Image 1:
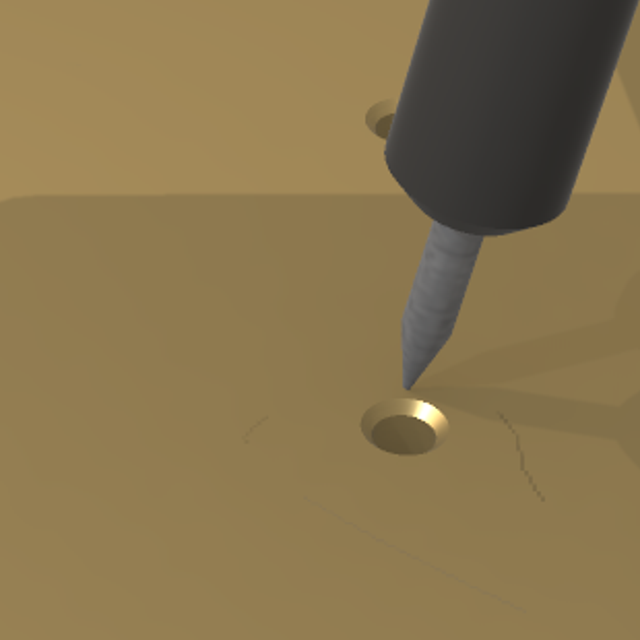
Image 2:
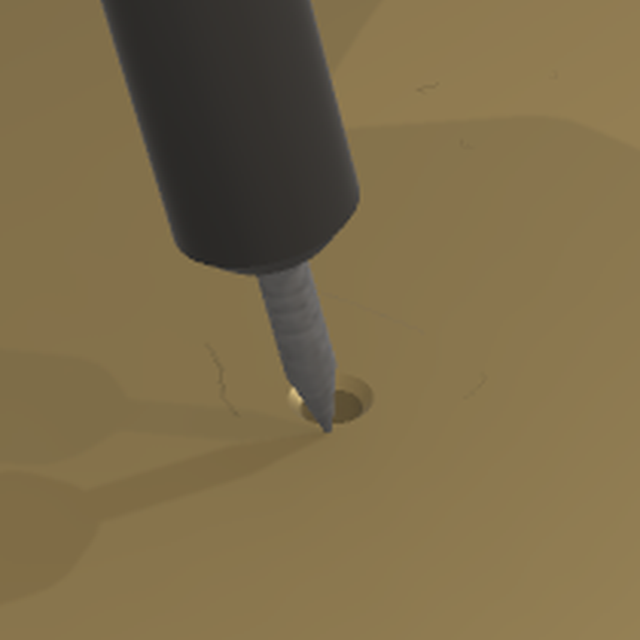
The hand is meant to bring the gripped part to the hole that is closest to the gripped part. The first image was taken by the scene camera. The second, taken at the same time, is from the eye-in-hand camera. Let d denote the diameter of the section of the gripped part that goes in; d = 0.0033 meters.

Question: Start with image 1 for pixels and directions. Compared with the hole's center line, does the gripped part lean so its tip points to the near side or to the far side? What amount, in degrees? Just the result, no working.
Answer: 3° to the near side
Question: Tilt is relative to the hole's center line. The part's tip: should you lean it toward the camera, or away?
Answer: away
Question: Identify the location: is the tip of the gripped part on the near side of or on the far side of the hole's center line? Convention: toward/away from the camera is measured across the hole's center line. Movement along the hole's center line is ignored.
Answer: far side
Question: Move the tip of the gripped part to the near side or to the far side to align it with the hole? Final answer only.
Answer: near side
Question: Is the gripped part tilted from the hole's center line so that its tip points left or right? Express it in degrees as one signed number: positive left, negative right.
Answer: 10
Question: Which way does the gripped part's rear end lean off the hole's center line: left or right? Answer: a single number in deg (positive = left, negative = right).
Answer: -10
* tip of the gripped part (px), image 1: (406, 387)
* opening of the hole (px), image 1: (404, 426)
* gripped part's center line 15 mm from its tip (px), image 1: (468, 197)
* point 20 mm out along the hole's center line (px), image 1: (429, 168)
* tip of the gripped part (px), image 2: (328, 430)
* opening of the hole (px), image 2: (330, 398)
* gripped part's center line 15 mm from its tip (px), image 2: (273, 236)
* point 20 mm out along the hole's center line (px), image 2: (317, 128)
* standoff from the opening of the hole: 0 mm
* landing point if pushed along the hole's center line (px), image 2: (328, 432)
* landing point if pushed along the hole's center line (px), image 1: (406, 389)
